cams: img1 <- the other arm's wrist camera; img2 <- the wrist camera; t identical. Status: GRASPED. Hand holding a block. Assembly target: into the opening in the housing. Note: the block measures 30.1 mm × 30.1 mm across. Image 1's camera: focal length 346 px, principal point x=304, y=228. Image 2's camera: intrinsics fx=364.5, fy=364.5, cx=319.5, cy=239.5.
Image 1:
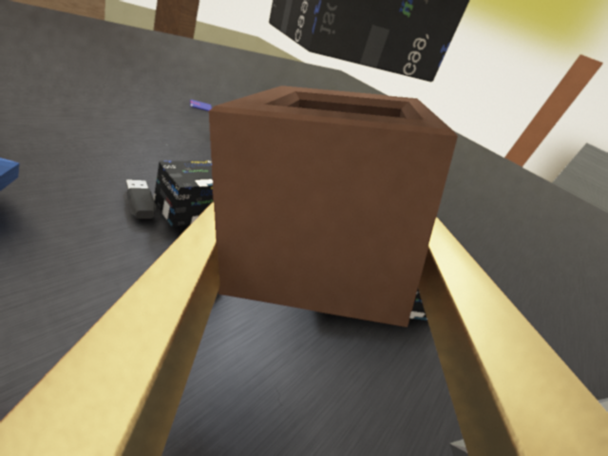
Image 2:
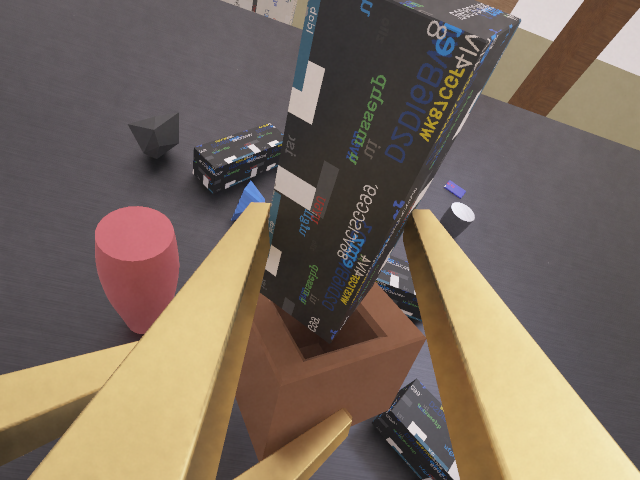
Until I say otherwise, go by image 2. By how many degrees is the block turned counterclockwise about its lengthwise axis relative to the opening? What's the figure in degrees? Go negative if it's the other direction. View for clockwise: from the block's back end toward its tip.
31

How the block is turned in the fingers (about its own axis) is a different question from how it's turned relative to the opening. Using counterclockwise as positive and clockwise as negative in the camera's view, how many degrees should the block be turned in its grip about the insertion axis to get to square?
+31°

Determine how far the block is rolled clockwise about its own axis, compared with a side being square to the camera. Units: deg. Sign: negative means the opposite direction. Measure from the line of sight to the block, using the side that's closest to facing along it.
17

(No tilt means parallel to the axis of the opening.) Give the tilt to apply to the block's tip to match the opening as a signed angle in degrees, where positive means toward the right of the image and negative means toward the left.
+4°

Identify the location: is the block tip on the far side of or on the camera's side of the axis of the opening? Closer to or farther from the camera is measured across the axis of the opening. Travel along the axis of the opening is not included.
camera's side

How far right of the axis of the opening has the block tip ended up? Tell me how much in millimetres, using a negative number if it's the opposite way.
-5

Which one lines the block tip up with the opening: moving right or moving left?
right

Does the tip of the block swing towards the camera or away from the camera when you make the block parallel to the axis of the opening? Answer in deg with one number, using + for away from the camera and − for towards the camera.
-13

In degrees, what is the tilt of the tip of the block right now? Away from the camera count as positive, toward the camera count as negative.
+13°
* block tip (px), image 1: x=345, y=51
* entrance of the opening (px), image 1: x=347, y=102
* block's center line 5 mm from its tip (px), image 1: x=352, y=27
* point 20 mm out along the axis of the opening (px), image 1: x=357, y=12
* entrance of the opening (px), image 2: x=324, y=312
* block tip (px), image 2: x=316, y=288
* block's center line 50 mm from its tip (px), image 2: x=360, y=172
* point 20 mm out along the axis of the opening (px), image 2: x=336, y=270
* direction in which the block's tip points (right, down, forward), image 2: [-0.23, 0.68, 0.70]
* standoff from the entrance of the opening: 12 mm
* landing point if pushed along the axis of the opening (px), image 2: x=310, y=312
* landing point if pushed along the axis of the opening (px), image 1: x=339, y=104

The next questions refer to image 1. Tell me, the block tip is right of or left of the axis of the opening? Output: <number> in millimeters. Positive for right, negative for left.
-2

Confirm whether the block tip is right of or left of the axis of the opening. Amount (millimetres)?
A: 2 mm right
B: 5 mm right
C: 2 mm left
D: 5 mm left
C
